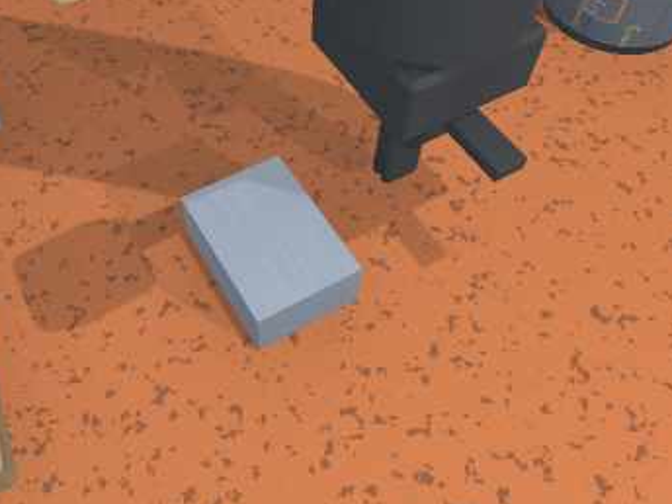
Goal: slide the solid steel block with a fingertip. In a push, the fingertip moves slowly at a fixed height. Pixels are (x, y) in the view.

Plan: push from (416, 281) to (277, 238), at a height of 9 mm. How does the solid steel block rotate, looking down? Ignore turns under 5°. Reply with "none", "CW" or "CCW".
none
